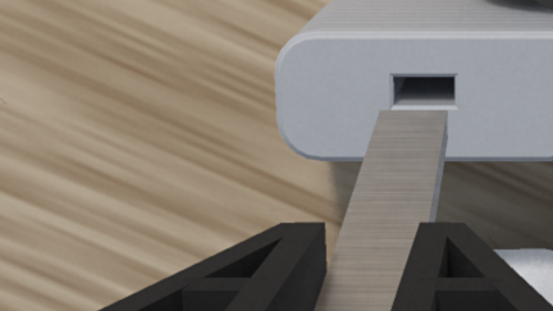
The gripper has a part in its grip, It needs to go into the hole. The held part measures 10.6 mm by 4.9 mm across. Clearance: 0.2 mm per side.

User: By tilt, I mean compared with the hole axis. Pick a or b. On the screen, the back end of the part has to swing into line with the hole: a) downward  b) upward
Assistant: b
